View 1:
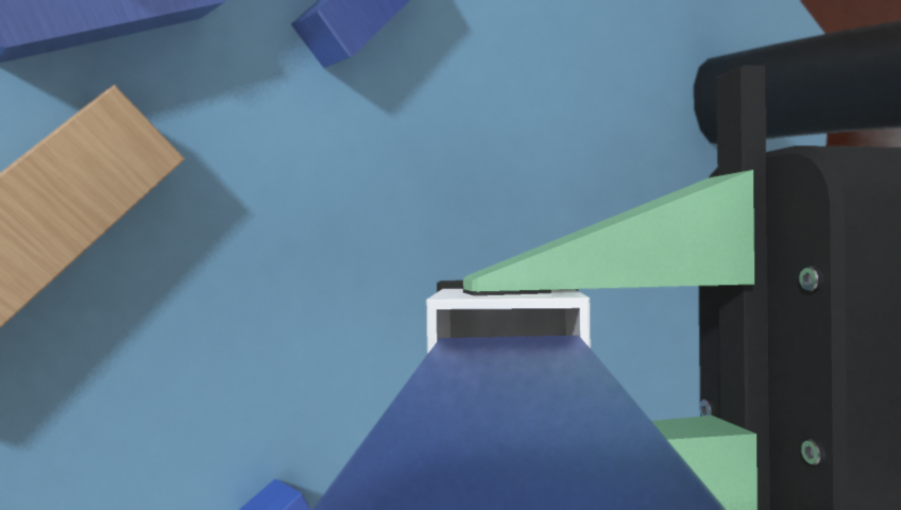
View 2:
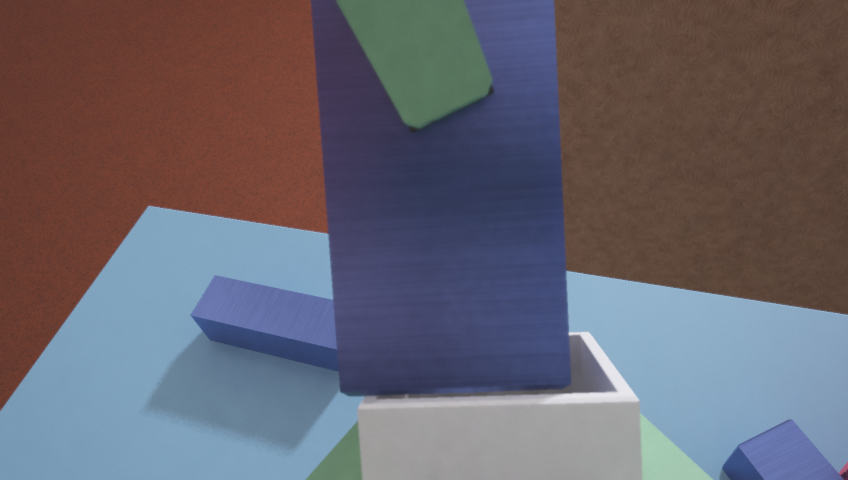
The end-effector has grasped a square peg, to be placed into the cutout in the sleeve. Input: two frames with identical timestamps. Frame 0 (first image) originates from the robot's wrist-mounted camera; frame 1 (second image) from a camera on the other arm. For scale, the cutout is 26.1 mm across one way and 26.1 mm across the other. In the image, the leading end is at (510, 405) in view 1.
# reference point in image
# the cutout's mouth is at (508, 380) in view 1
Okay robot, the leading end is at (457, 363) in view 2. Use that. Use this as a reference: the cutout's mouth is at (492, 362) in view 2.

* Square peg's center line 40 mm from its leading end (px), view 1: (513, 484)
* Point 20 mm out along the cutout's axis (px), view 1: (509, 406)
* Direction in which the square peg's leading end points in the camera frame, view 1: [0.08, -0.01, 1.00]
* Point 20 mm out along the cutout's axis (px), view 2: (484, 207)
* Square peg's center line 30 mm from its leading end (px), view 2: (443, 128)
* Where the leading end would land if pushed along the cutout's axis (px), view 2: (457, 364)
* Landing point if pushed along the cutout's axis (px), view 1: (510, 405)
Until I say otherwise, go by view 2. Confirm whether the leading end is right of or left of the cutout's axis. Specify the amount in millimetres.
Left, 4.6 mm
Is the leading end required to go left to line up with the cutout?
No
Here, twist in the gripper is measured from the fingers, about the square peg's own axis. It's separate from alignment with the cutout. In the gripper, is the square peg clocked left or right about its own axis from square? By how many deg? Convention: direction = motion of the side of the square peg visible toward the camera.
0 degrees
